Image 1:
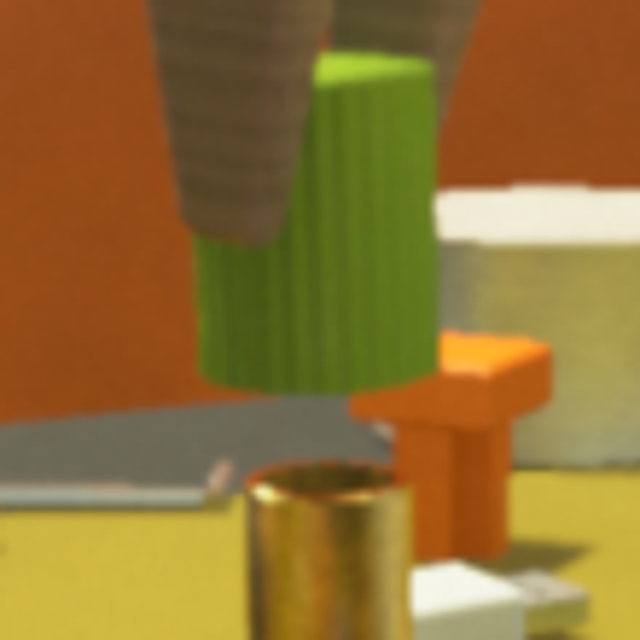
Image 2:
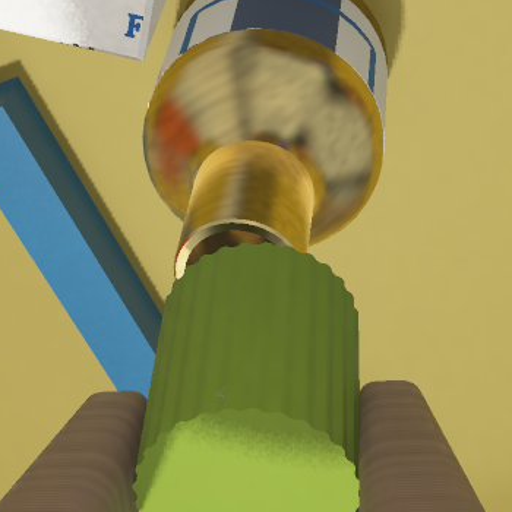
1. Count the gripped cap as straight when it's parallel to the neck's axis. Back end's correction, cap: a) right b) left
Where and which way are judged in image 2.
b
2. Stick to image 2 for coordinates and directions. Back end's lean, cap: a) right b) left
a
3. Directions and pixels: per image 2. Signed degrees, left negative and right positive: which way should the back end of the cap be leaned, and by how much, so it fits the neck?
-3°
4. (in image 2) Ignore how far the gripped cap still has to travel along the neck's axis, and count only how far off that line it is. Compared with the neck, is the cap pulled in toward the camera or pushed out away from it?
Pulled in
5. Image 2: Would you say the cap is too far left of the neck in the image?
No
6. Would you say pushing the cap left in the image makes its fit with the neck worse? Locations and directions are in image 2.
No
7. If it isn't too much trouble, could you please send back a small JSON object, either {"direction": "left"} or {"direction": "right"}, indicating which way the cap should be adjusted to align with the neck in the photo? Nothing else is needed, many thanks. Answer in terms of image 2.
{"direction": "left"}
